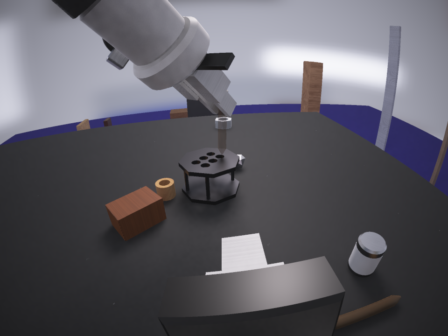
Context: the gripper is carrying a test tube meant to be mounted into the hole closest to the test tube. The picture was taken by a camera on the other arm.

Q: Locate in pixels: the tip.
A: [222, 153]
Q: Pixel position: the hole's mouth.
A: [219, 156]
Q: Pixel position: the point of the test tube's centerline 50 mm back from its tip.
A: [222, 121]
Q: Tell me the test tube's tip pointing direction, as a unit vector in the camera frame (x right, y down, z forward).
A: [-0.01, 0.78, 0.63]
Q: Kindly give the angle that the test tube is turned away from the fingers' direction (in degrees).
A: 41°
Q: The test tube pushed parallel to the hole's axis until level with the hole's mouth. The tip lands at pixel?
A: [222, 156]
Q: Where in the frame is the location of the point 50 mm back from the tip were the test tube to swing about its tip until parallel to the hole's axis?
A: [221, 118]
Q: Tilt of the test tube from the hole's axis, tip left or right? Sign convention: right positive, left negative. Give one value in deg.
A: -2
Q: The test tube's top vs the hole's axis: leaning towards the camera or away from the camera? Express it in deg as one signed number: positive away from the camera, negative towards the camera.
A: -11
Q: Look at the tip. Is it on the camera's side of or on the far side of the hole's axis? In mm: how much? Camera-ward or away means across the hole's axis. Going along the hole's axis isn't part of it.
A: Hard to tell from this view: probably between 3.0 mm to the camera's side and 11.0 mm to the far side. I'd look again from closer, or from another side.
